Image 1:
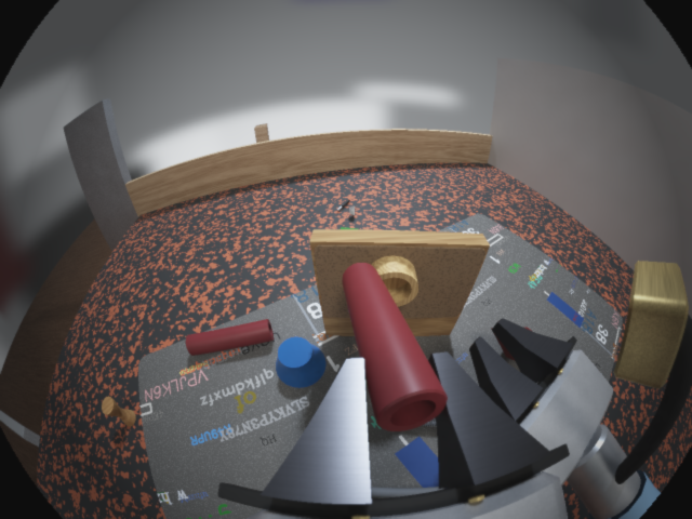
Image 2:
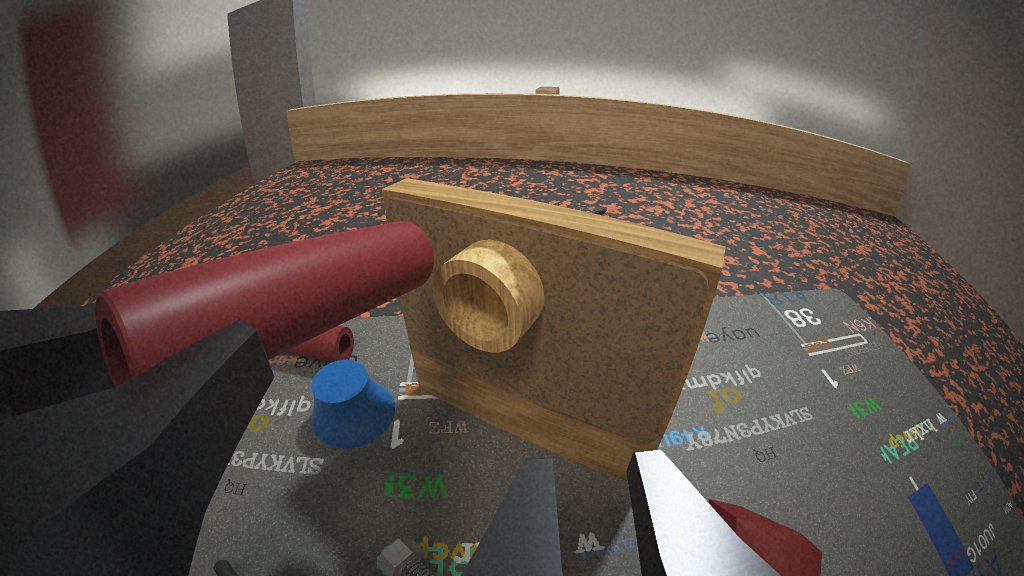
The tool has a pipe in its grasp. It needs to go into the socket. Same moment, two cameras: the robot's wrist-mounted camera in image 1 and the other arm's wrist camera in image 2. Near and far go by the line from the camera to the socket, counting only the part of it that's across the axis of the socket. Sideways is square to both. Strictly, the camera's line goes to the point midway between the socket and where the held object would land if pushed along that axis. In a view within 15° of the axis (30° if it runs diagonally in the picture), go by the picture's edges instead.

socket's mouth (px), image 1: (392, 291)
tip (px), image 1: (360, 279)
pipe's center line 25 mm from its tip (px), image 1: (367, 297)
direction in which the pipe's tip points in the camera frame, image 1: [-0.14, -0.35, 0.92]
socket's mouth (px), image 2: (474, 308)
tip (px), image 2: (403, 255)
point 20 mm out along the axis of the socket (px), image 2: (442, 337)
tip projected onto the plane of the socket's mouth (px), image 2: (417, 246)
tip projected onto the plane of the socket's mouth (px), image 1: (360, 271)
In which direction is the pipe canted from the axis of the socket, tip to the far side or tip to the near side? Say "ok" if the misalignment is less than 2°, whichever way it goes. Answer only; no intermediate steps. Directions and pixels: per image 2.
far side
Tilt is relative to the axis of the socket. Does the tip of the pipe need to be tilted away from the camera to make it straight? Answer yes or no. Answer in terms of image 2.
no
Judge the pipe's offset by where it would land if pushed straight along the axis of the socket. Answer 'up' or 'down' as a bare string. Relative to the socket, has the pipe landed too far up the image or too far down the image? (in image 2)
up
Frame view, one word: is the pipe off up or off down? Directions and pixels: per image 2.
up
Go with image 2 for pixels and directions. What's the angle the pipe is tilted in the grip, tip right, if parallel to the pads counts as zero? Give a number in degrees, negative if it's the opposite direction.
-8
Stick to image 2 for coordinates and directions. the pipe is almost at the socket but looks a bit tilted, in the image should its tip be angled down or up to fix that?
its tip should be angled up.
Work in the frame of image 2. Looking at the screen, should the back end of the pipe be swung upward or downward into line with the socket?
downward
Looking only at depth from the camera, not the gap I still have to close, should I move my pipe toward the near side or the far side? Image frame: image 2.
Toward the near side.
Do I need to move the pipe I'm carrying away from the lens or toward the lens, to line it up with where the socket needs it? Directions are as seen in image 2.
I need to move it toward the lens.
